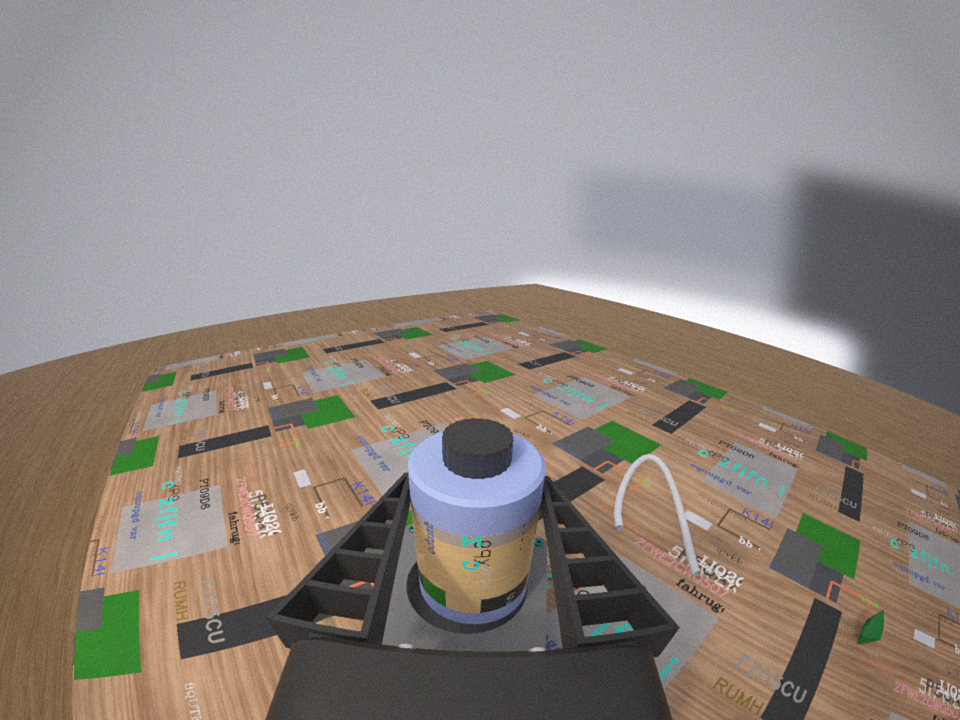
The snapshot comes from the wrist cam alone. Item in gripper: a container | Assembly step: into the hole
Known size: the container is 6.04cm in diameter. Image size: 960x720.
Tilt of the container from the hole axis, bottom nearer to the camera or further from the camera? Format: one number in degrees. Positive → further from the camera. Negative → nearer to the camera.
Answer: 0.0
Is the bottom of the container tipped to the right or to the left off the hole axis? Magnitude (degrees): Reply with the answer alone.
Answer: Left, 0.2 deg
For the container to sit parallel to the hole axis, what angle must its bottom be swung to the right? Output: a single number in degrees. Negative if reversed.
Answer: 0.2
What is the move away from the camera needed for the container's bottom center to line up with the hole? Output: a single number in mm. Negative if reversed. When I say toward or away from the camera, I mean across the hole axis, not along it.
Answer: 1.1
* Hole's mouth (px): (466, 583)
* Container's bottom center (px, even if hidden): (473, 582)
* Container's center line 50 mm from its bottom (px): (475, 523)
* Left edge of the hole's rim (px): (406, 580)
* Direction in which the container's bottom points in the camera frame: [-0.03, 0.94, 0.34]
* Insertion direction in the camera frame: [-0.02, 0.94, 0.34]
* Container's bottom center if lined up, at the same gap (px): (466, 581)
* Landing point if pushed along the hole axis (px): (473, 585)
